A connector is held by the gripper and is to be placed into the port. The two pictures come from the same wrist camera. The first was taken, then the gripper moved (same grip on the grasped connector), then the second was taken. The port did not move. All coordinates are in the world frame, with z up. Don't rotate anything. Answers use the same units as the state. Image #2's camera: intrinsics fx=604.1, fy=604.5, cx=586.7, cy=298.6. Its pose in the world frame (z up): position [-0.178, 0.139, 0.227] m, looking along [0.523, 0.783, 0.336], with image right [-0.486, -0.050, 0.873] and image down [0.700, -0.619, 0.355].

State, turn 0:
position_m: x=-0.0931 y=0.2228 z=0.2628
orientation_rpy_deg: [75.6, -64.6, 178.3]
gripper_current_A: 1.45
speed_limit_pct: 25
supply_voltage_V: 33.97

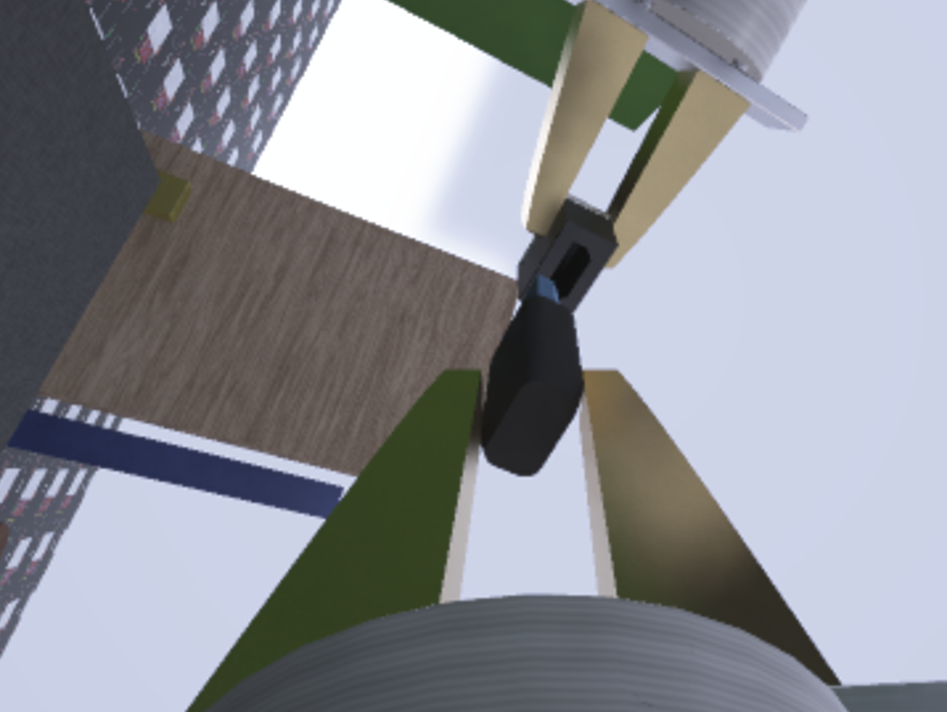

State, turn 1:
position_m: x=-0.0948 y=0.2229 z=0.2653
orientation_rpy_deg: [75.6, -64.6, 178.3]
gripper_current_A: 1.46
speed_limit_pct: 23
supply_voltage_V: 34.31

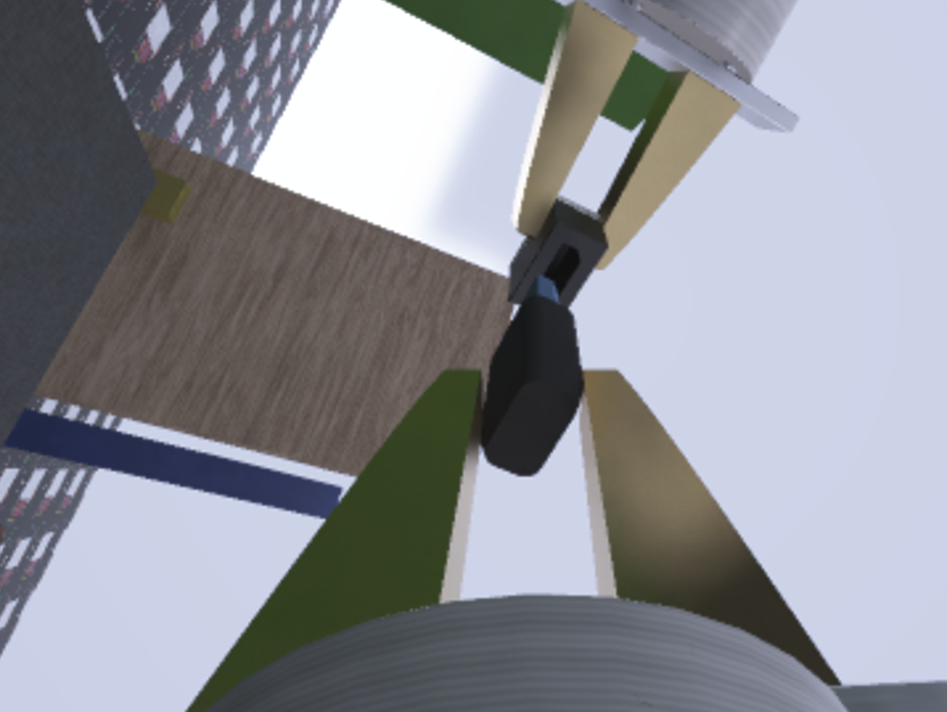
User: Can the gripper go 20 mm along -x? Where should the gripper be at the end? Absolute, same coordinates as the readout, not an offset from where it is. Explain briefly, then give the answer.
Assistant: Now at x=-0.0948 y=0.2229 z=0.2653
Move by x=-0.0200 y=0.0000 z=0.0000
x: -0.0948 - 0.0200 = -0.1148
y: 0.2229 + 0.0000 = 0.2229
z: 0.2653 + 0.0000 = 0.2653
Answer: x=-0.1148 y=0.2229 z=0.2653
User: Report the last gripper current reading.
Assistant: 1.46 A
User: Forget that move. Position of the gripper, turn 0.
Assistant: x=-0.0931 y=0.2228 z=0.2628
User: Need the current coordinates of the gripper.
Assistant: x=-0.0948 y=0.2229 z=0.2653
